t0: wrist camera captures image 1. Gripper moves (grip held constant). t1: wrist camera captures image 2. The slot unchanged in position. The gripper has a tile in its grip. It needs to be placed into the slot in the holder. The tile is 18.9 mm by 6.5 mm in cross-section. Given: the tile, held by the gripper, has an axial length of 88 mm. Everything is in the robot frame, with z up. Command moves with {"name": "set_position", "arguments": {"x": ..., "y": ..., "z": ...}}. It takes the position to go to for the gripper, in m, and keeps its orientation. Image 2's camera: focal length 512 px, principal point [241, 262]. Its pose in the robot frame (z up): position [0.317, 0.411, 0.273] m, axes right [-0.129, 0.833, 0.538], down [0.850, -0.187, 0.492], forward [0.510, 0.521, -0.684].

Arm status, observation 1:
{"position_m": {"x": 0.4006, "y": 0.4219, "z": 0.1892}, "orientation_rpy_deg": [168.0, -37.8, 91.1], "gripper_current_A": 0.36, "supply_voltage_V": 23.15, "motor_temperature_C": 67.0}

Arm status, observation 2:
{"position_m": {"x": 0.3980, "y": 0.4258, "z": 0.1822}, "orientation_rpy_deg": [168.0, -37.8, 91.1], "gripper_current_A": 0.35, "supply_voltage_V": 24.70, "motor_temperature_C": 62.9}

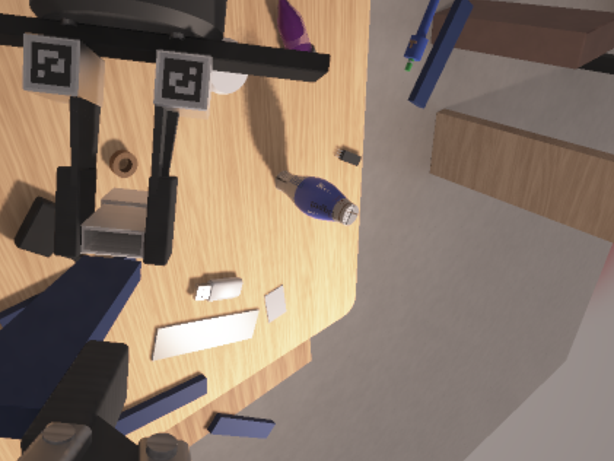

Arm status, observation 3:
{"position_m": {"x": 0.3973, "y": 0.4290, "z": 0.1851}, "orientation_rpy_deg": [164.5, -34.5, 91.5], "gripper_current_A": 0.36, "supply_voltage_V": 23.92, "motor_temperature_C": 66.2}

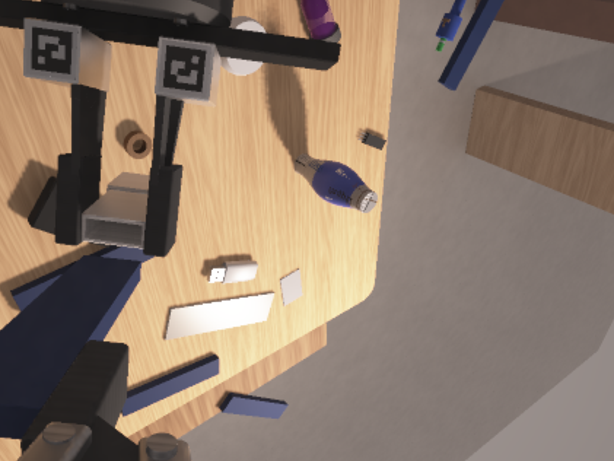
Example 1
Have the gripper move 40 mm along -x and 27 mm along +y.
{"name": "set_position", "arguments": {"x": 0.3573, "y": 0.4560, "z": 0.1851}}
